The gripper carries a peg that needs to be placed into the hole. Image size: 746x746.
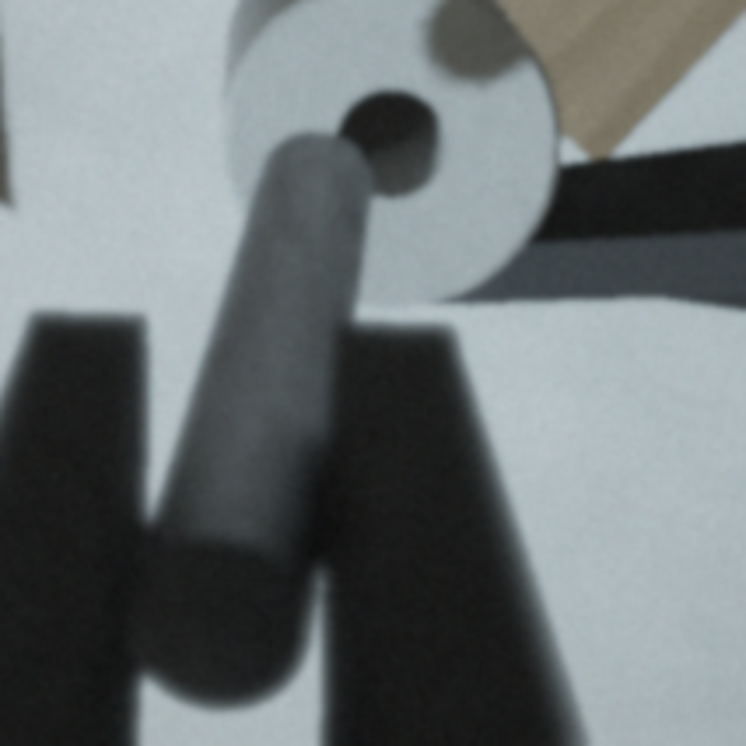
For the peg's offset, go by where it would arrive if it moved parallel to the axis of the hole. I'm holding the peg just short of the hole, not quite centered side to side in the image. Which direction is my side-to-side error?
Leftward.
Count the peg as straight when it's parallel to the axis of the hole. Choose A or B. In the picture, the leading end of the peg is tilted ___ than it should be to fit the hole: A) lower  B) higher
B
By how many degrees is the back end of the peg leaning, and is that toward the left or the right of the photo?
6°, toward the left.
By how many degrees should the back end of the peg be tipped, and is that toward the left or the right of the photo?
6°, toward the right.
